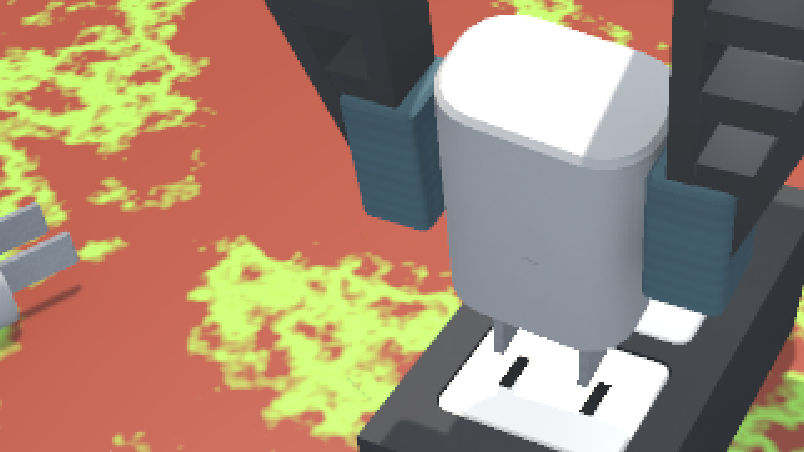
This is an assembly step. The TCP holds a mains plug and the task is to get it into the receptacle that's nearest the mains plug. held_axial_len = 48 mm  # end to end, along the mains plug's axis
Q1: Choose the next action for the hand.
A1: Tilt the mains plug's top 14° further from the camera, pivoting on its tip. Move the mains plug 0.7 mm to the right. Then guide it straight in.
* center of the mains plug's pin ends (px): (550, 354)
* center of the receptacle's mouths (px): (554, 384)
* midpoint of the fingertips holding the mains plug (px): (550, 234)
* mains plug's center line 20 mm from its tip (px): (552, 261)
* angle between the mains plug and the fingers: 8°
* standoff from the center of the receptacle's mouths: 5.9 mm
